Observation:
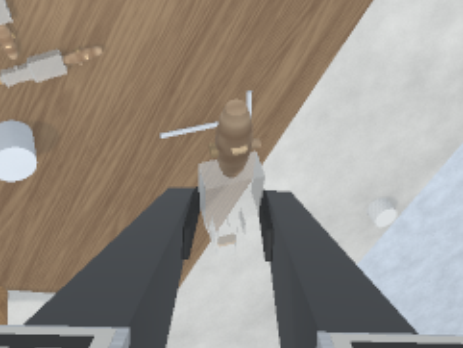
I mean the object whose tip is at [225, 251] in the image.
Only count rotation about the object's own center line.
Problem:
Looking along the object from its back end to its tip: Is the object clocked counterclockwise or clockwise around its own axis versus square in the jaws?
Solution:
counterclockwise
